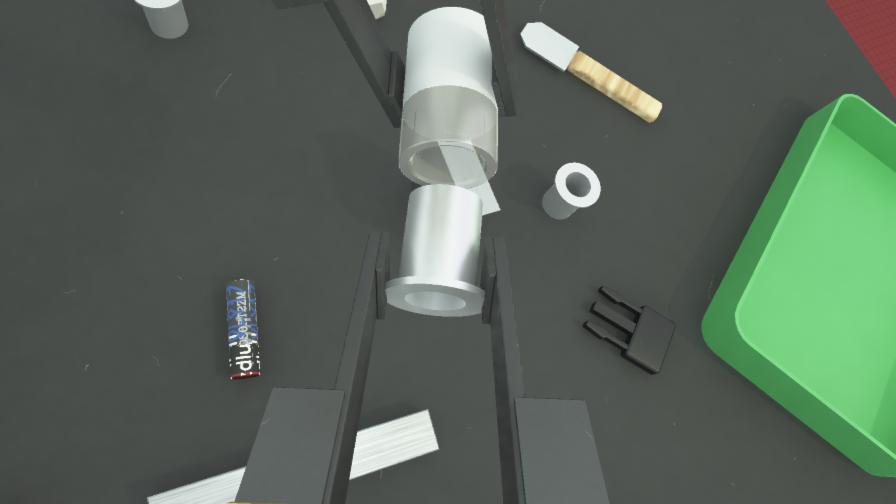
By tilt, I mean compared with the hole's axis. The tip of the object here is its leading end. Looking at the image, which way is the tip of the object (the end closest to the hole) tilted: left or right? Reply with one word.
right
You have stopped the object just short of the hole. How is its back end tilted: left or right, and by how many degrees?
Left, 3°
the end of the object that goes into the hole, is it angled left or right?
right
